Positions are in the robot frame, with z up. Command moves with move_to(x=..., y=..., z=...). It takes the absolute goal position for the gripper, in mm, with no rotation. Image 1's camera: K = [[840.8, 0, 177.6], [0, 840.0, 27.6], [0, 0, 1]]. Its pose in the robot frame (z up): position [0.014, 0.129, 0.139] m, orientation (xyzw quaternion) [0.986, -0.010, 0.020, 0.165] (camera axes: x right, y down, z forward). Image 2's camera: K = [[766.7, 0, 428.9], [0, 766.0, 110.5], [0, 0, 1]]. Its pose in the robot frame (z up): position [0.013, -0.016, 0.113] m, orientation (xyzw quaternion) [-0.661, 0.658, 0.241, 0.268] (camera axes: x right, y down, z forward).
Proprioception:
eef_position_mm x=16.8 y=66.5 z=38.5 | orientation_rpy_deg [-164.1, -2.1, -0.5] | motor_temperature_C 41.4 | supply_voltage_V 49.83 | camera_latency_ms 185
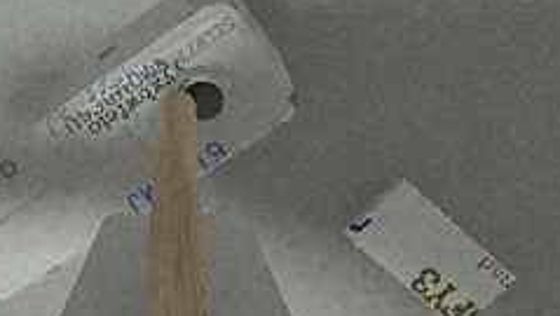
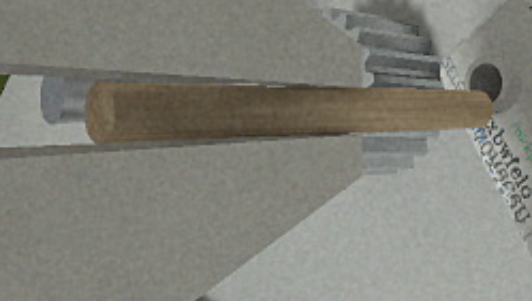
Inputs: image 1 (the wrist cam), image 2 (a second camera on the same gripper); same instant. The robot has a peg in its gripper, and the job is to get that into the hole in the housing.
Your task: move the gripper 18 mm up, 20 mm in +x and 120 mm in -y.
move_to(x=36.8, y=-53.5, z=56.5)
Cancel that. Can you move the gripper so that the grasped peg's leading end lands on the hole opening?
move_to(x=21.5, y=66.6, z=36.1)
